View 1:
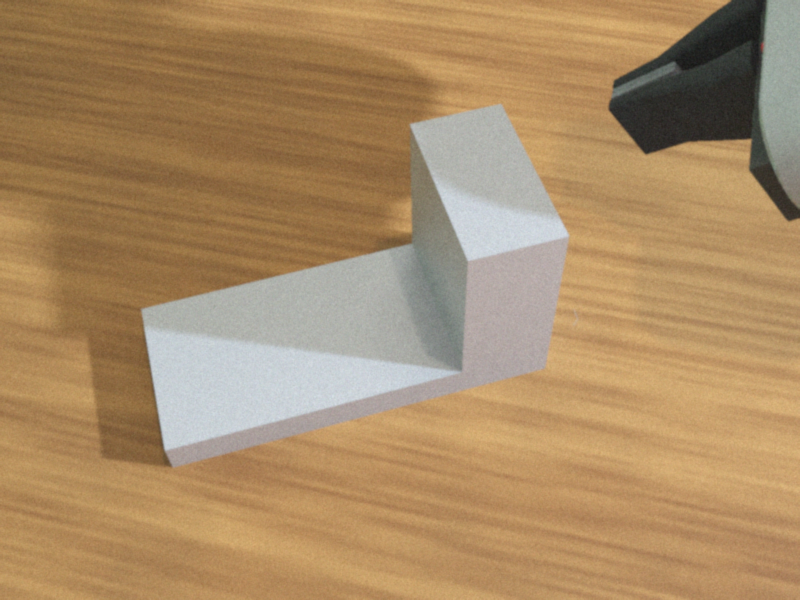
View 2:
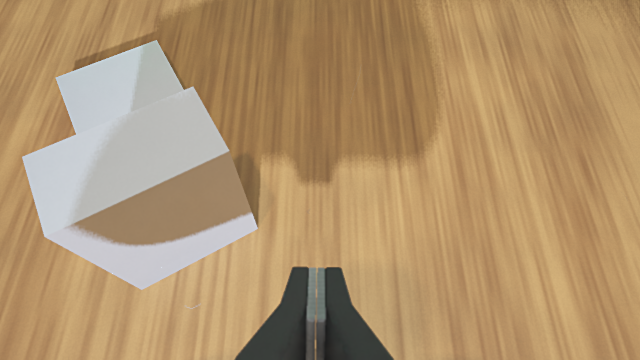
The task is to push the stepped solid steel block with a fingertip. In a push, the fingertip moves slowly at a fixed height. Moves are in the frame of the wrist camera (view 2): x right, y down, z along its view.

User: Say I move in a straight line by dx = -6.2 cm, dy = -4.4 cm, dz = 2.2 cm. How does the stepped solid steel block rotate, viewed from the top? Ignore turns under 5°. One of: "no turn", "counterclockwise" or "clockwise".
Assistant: no turn

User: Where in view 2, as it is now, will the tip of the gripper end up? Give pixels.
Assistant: (144, 158)
